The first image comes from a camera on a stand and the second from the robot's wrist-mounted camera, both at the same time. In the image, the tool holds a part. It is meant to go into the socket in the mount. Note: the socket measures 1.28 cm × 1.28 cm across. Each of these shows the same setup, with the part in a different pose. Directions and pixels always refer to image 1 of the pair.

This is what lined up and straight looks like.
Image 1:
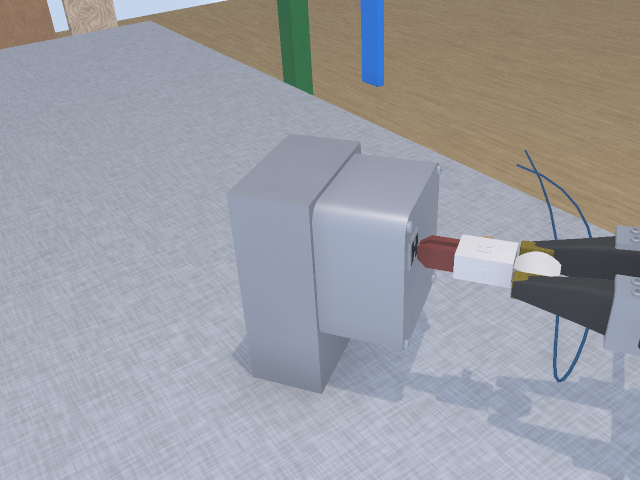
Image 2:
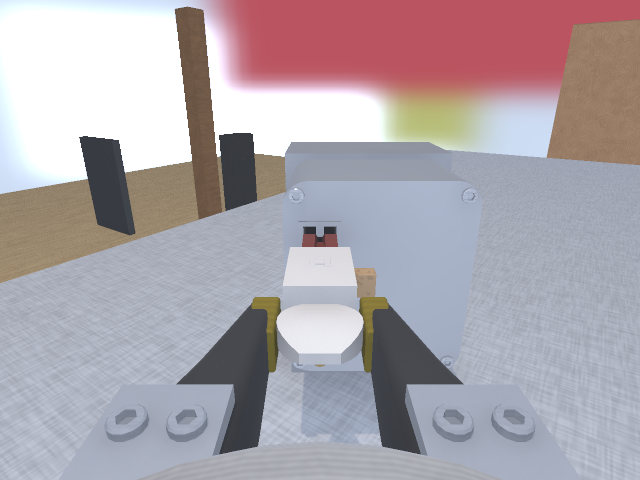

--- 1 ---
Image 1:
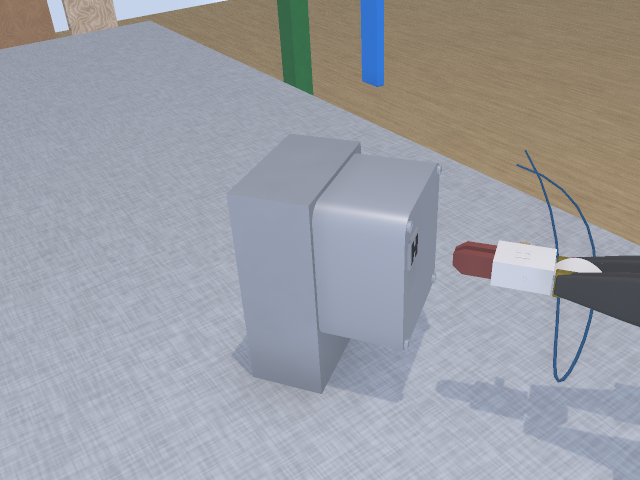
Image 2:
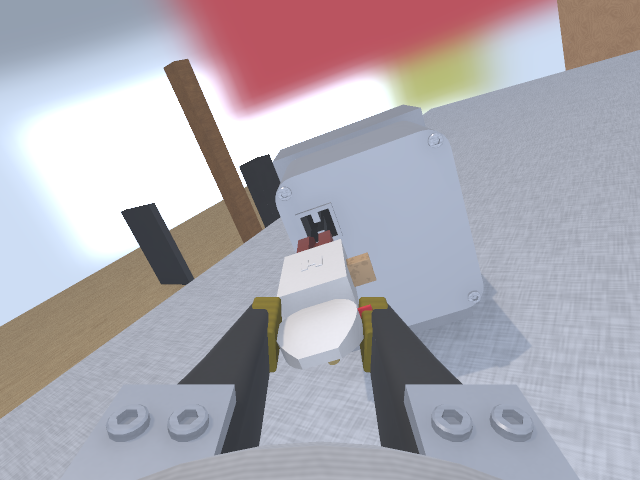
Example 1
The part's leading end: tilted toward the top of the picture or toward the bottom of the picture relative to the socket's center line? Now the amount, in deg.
0°
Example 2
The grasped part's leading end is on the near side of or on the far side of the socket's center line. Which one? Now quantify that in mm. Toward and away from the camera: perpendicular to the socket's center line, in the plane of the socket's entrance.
0.1 mm to the far side
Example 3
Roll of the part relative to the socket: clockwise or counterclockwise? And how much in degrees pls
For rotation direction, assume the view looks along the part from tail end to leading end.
1° clockwise
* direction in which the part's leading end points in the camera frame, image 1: [-0.93, -0.15, 0.33]

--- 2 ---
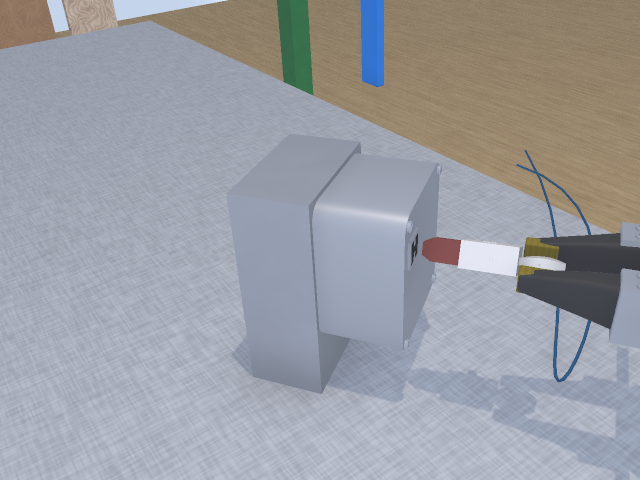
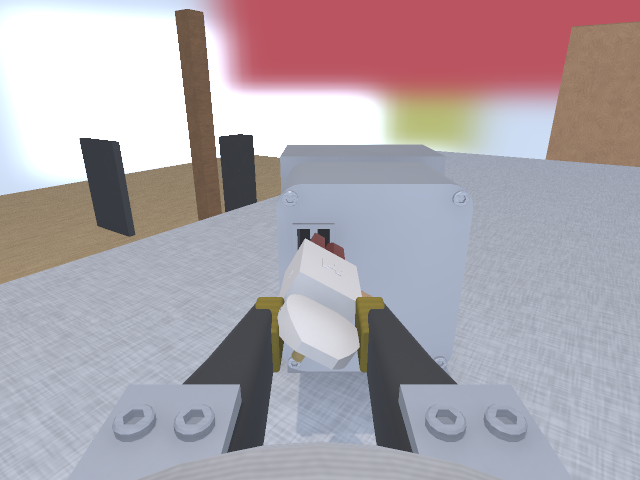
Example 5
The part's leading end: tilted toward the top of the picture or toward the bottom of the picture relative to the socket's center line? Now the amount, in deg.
1° down
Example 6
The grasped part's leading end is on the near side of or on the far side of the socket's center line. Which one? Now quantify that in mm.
2.7 mm to the far side
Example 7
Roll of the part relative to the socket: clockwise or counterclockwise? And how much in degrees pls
30° clockwise
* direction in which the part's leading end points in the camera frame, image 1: [-0.92, -0.13, 0.36]

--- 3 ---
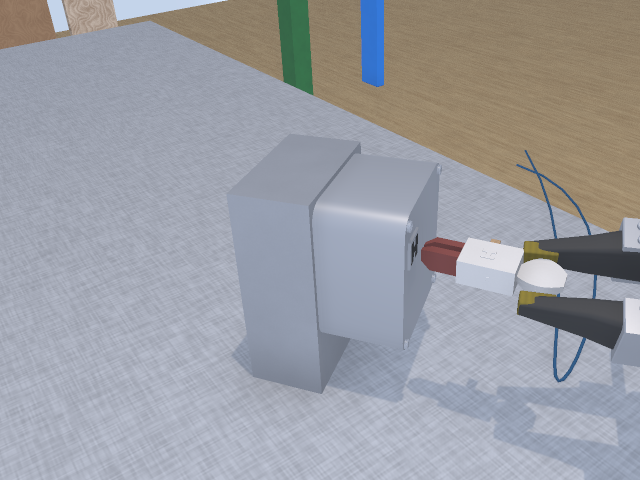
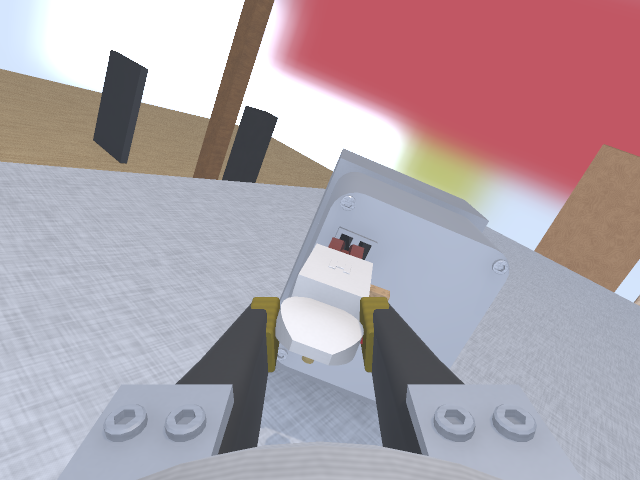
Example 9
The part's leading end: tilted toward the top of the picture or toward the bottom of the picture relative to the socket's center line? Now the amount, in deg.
3° up
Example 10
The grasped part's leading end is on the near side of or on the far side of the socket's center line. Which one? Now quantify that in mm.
3.0 mm to the near side
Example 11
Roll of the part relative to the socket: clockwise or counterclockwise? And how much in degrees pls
5° counterclockwise
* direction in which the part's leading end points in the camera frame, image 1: [-0.89, -0.20, 0.40]

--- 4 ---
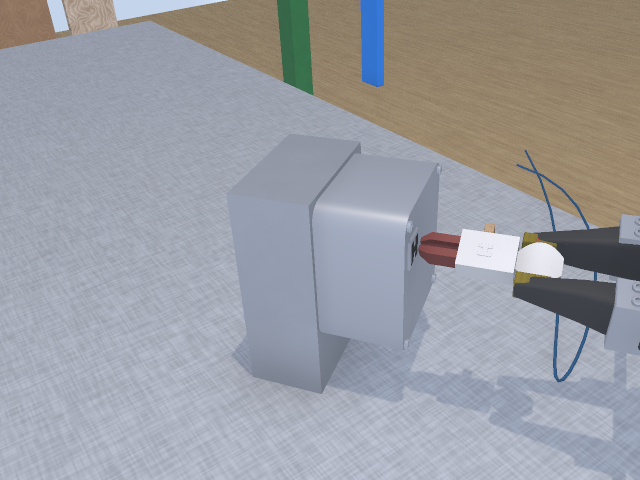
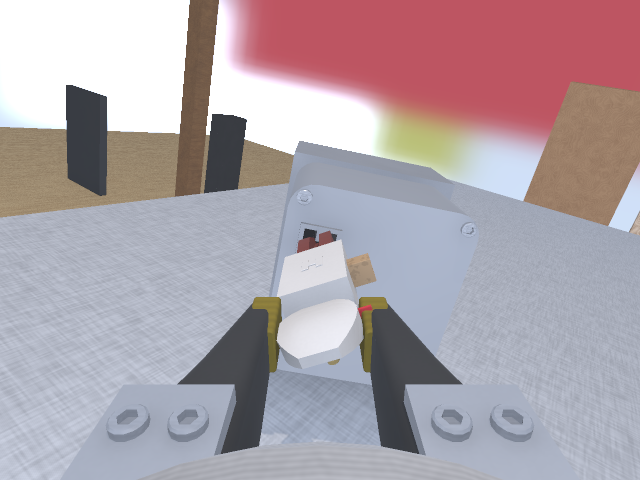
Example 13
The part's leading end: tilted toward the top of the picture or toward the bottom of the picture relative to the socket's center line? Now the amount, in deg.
0°
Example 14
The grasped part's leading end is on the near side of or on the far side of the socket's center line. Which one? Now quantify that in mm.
0.8 mm to the near side
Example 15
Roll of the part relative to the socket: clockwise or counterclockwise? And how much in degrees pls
30° counterclockwise
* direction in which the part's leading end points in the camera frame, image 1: [-0.93, -0.15, 0.33]

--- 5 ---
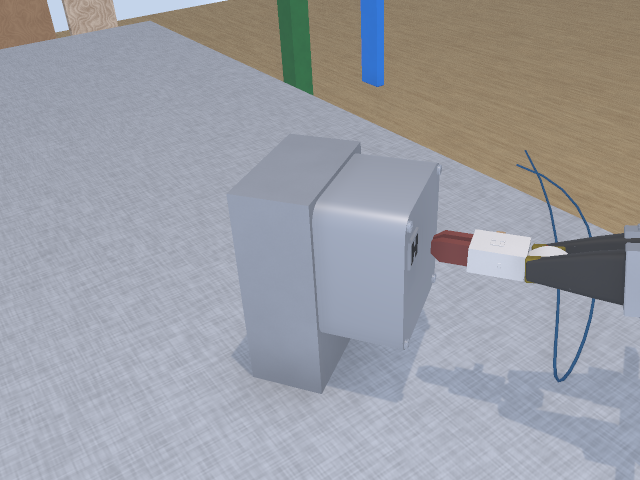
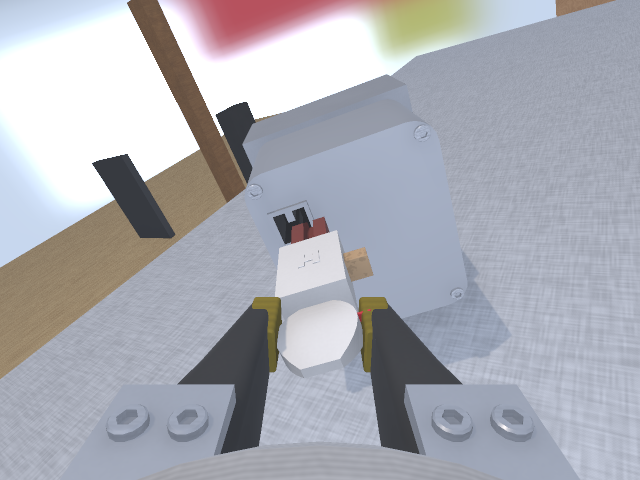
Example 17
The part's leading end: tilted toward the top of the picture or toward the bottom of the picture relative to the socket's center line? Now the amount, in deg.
0°
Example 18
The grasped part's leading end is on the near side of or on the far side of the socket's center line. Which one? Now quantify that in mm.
6.5 mm to the far side
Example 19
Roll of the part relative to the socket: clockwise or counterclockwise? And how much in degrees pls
1° clockwise
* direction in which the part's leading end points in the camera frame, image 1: [-0.93, -0.15, 0.33]
